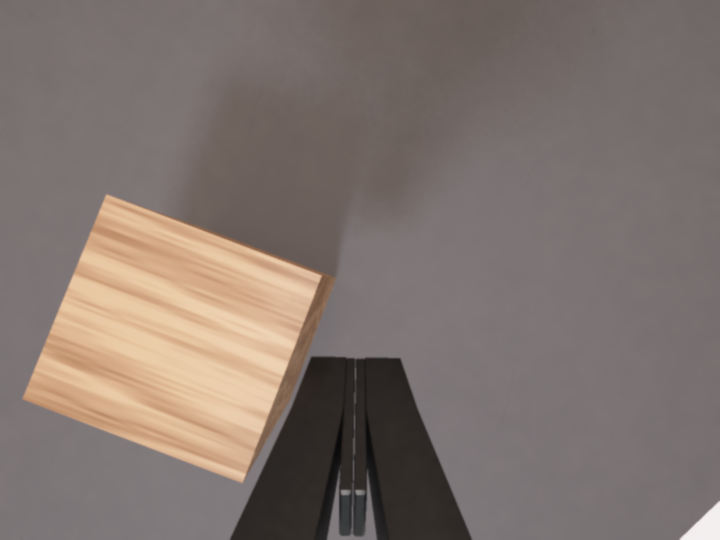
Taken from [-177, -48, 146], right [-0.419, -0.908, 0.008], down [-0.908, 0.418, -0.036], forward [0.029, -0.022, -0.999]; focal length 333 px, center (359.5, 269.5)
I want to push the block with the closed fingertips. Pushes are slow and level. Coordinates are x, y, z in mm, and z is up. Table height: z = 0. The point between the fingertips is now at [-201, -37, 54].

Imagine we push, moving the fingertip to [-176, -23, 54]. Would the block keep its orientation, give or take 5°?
No.

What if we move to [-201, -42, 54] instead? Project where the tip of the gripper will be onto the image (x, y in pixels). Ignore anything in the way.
[374, 367]

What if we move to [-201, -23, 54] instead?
[310, 397]
